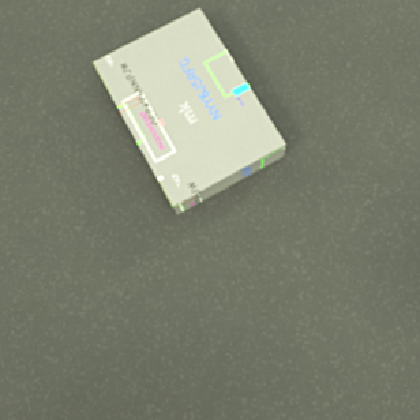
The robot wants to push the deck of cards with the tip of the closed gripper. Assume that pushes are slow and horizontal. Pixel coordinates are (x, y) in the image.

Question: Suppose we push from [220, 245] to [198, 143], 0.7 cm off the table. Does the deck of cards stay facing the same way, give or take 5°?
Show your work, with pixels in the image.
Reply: In the image, it goes mostly up.
The center of mass is at [188, 109].
The push's line passes through the center of mass.
Pushing up, through the center of mass, slides it with almost no turn.
Answer: Yes.
